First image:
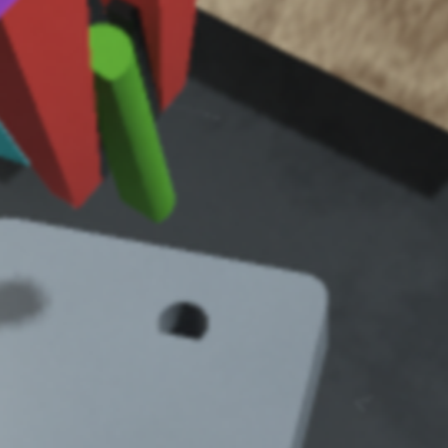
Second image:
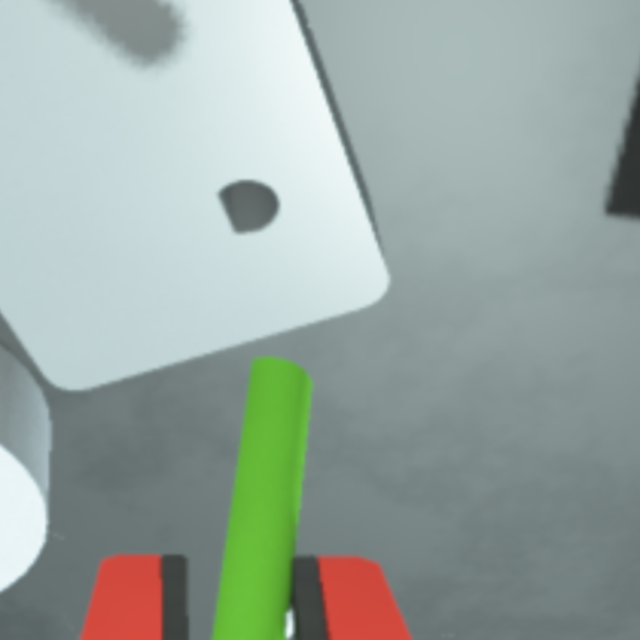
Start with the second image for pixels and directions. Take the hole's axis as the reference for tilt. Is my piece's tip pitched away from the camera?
No.

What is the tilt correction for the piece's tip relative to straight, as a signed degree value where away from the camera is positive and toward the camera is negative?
+3°

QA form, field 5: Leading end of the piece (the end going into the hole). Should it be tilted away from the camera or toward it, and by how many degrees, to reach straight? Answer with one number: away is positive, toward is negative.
3°

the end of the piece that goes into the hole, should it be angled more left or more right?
left

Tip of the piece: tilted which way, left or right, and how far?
11° to the right

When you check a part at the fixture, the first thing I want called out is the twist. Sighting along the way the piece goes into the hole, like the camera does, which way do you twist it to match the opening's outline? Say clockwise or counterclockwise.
counterclockwise

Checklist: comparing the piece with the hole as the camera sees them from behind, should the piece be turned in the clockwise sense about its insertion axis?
No

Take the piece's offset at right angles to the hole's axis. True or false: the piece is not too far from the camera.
True

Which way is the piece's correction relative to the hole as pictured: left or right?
Left
